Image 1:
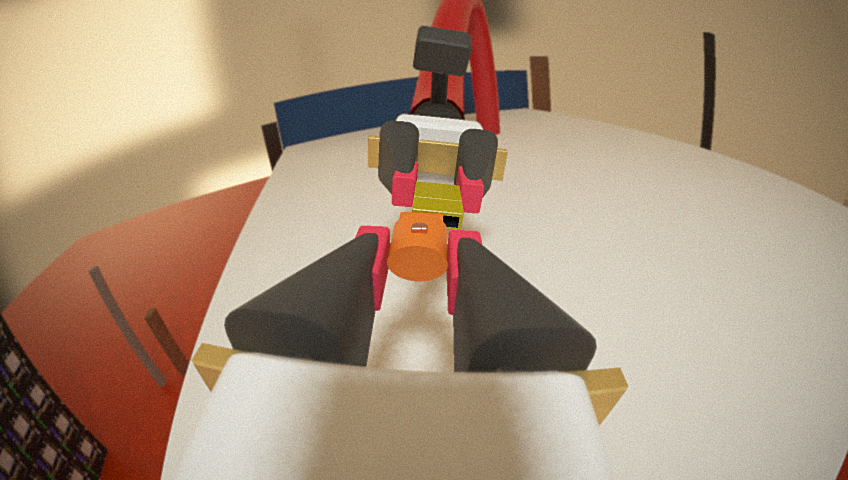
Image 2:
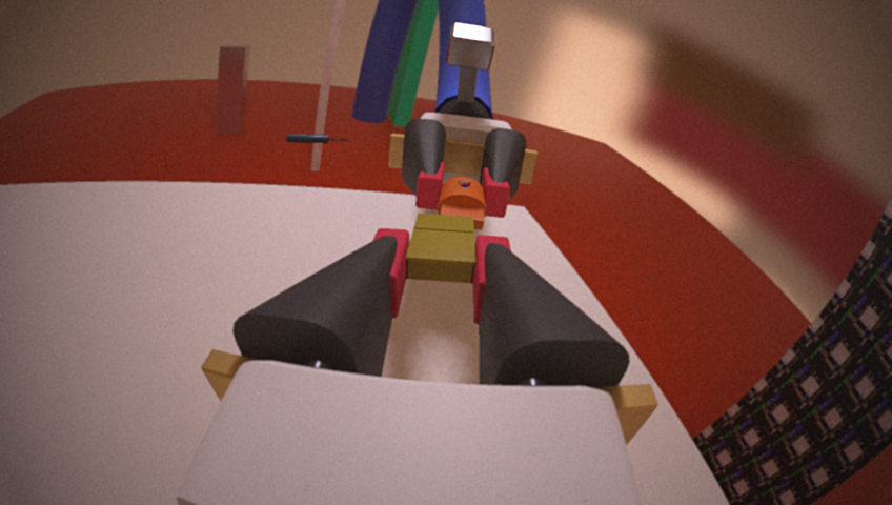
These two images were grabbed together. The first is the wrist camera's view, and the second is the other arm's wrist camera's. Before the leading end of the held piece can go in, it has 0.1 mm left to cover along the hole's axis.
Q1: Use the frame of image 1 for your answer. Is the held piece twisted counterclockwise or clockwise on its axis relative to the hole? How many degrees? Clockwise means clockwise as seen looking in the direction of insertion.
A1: Counterclockwise, 3 degrees

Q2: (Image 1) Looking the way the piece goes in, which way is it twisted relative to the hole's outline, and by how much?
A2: Counterclockwise, 3°

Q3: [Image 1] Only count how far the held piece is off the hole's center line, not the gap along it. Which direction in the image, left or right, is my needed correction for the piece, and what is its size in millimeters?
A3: Right, 6 mm

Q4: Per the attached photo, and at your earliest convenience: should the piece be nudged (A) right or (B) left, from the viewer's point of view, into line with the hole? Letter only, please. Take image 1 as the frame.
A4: A
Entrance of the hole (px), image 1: (437, 220)
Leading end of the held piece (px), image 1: (421, 217)
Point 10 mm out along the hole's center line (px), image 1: (437, 232)
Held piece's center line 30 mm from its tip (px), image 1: (417, 258)
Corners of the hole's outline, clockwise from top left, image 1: (415, 212), (459, 216), (457, 227), (414, 223)
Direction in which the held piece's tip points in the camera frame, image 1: [0.03, -0.51, 0.86]
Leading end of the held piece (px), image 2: (461, 223)
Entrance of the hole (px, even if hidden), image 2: (445, 224)
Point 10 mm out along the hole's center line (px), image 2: (446, 212)
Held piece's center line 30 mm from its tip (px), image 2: (462, 193)
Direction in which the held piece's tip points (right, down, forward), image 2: [-0.05, 0.52, -0.85]
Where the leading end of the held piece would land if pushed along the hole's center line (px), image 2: (461, 223)
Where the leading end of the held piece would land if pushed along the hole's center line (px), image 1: (421, 216)

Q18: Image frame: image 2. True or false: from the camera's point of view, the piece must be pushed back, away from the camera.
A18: True
